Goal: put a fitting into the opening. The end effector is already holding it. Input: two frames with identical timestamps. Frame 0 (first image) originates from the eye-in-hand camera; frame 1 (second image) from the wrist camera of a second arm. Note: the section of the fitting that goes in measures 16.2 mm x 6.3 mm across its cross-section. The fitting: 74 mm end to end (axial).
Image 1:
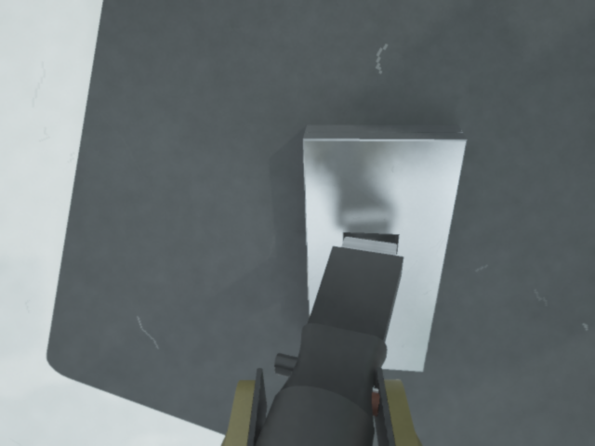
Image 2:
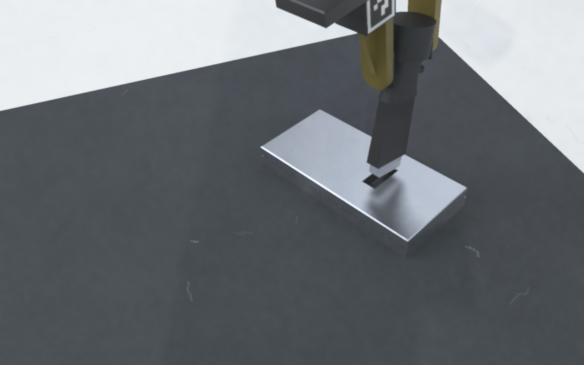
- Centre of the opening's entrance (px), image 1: (370, 243)
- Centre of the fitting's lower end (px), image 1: (370, 247)
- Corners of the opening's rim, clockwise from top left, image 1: (344, 233), (398, 235), (396, 253), (343, 251)
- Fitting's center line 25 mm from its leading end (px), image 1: (354, 302)
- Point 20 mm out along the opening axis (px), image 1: (372, 283)
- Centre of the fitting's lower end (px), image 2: (384, 169)
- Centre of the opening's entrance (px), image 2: (380, 175)
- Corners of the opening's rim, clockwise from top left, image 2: (363, 181), (385, 164), (397, 170), (374, 188)
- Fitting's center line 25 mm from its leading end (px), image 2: (392, 124)
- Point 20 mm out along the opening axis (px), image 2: (381, 144)
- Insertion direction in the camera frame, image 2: [0.07, 0.73, 0.68]
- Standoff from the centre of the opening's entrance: 5.5 mm
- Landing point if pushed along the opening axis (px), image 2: (384, 177)
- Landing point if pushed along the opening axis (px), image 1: (369, 238)
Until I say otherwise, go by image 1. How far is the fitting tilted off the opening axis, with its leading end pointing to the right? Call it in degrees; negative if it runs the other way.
11
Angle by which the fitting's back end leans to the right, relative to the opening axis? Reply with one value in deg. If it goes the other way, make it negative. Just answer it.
-11
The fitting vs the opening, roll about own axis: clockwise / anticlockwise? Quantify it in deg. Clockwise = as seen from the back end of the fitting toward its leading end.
0 deg
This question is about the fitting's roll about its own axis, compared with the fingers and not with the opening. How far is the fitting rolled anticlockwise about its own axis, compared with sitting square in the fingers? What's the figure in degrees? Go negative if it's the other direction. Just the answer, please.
0
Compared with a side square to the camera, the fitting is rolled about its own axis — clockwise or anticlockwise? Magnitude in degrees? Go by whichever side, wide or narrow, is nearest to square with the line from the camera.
9 deg anticlockwise
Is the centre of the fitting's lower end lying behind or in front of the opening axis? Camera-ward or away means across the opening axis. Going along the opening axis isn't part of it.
In front
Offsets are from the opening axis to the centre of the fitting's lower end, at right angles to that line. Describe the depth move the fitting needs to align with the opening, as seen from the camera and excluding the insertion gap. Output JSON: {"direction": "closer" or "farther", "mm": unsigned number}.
{"direction": "farther", "mm": 2.2}
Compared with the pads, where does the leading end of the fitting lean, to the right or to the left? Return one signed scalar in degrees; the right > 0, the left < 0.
16
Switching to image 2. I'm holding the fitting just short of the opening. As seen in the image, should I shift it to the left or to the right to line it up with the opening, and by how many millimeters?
To the left, 1.9 mm
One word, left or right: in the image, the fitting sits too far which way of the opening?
right
